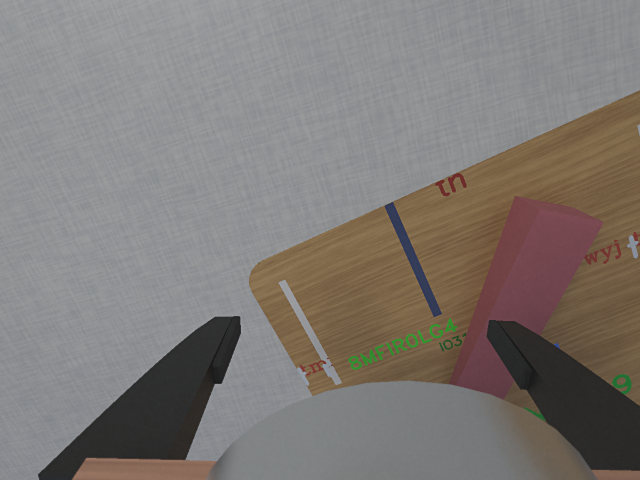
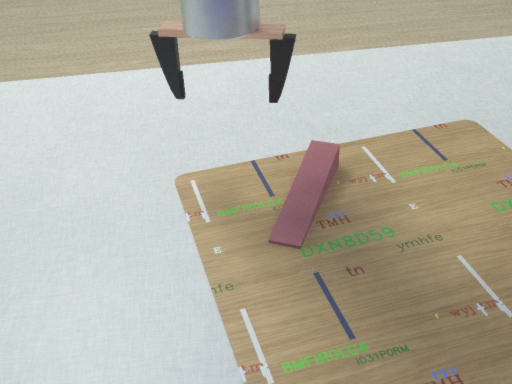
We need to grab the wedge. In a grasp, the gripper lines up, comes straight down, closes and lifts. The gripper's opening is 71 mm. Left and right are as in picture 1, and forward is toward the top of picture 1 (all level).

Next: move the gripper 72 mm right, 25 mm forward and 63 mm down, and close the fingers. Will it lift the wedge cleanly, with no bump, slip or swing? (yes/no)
no
